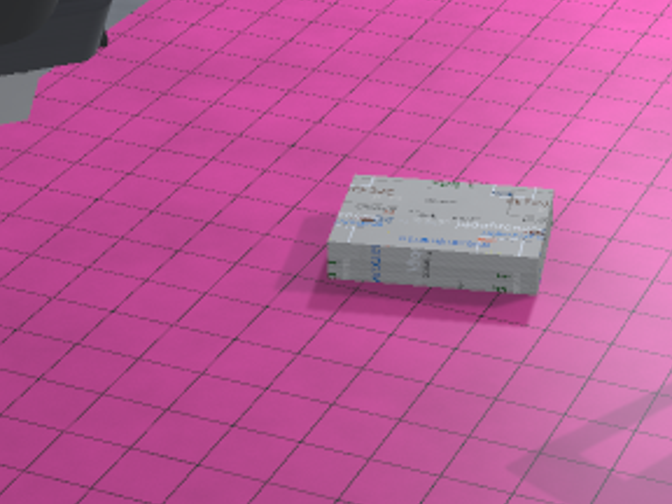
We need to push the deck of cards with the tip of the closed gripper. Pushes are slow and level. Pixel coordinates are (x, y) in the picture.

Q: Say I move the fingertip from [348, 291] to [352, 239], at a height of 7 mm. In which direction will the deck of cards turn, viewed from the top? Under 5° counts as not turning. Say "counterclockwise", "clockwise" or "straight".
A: clockwise
